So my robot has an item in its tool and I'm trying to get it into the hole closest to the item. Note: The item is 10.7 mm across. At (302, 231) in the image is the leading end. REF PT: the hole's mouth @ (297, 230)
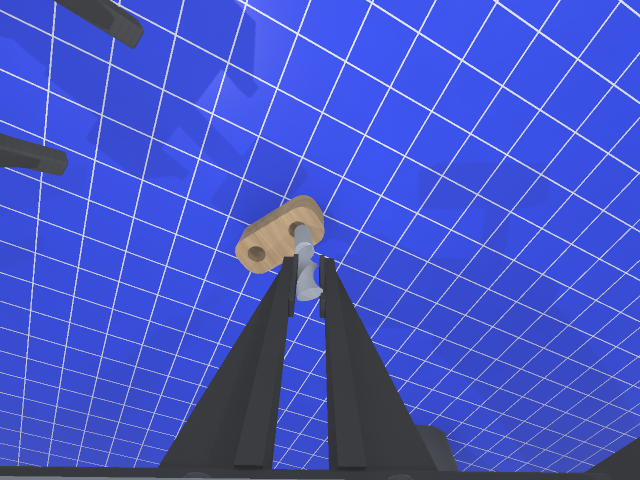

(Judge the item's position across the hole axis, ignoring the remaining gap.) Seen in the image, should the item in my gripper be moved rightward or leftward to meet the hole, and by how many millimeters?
Leftward, 3 mm

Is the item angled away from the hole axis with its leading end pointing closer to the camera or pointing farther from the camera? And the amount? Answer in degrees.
farther, 10°

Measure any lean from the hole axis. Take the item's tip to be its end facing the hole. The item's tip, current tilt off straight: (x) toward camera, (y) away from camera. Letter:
y
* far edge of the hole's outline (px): (297, 238)
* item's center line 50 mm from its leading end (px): (305, 257)
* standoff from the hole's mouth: 2 mm
